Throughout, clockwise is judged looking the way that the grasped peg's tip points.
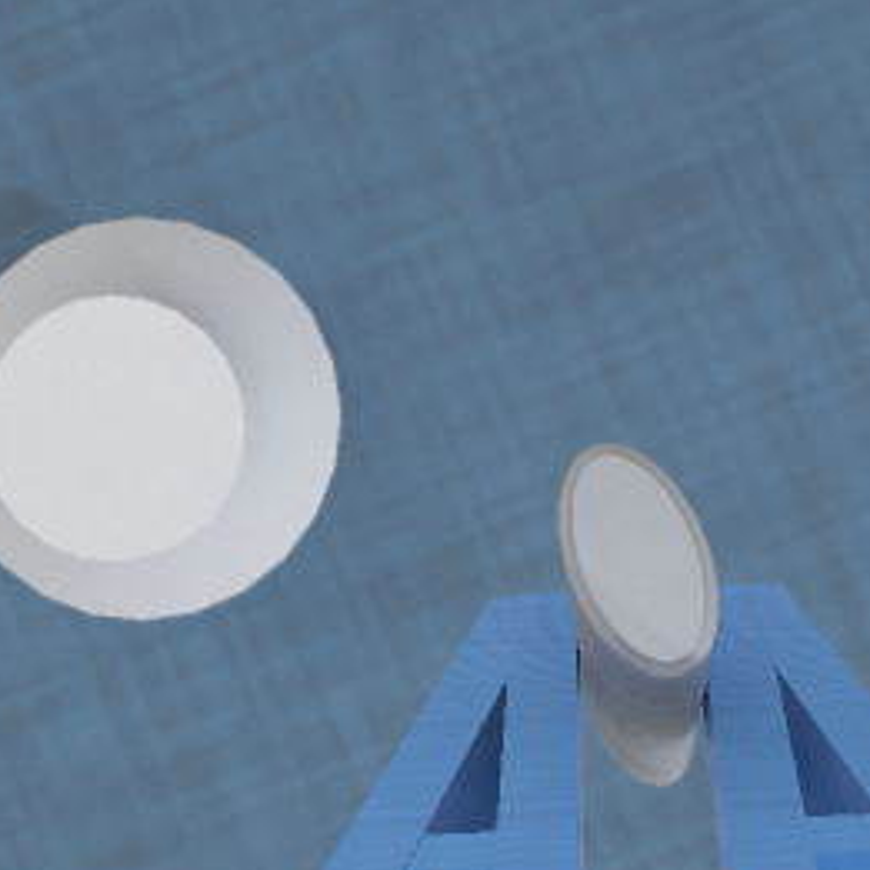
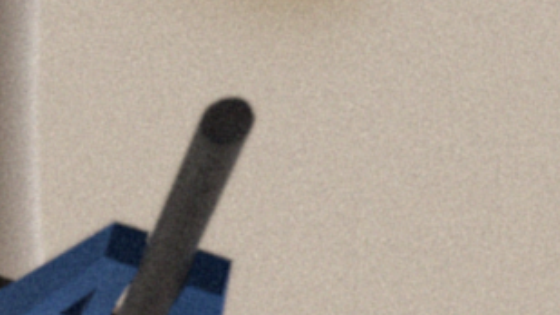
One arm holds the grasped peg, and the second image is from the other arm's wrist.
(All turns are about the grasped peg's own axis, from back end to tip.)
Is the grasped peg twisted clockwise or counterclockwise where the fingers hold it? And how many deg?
18.3° counterclockwise

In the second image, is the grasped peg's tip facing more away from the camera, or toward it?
Toward
